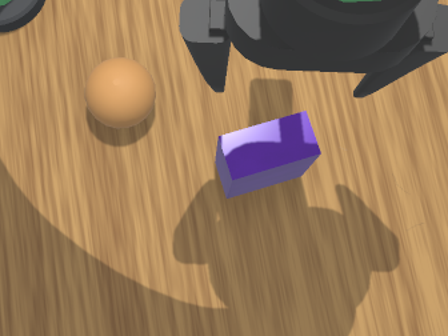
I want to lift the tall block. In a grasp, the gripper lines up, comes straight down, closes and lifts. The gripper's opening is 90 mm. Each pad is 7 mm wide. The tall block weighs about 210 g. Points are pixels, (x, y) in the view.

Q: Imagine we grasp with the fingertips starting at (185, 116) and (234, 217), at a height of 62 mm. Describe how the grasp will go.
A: The fingers miss it, and close on air.
